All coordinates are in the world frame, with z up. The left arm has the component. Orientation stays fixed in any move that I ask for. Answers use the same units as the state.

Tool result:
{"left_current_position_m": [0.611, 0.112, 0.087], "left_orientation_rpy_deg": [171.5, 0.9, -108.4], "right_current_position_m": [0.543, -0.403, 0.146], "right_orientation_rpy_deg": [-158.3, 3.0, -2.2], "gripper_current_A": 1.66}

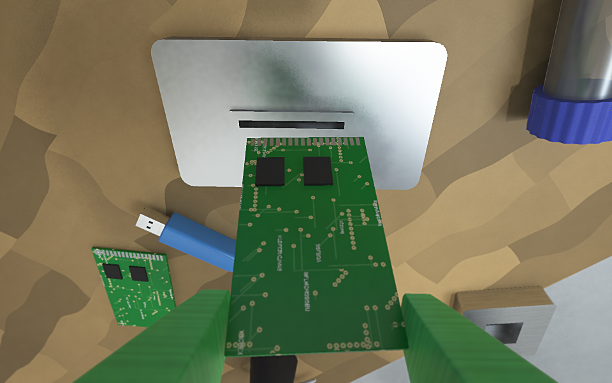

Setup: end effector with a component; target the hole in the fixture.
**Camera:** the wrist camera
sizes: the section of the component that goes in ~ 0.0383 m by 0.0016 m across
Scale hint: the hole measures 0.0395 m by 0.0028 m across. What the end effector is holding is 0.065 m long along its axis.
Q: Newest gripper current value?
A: 1.66 A
